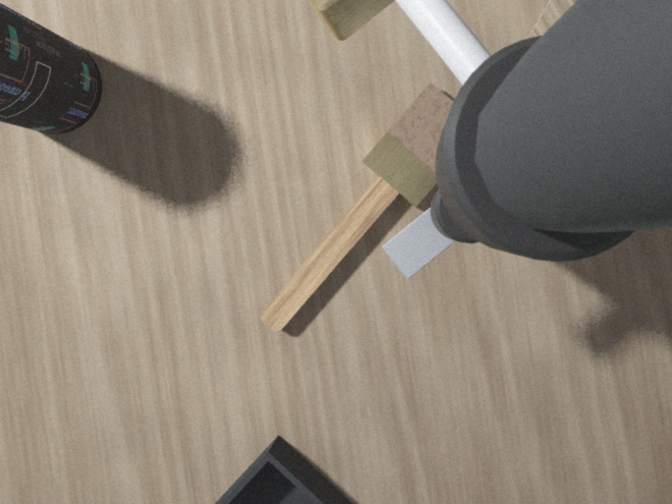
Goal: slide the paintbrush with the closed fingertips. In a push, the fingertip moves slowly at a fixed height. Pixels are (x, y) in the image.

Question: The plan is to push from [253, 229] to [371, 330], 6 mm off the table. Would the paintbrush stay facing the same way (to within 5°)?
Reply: No.
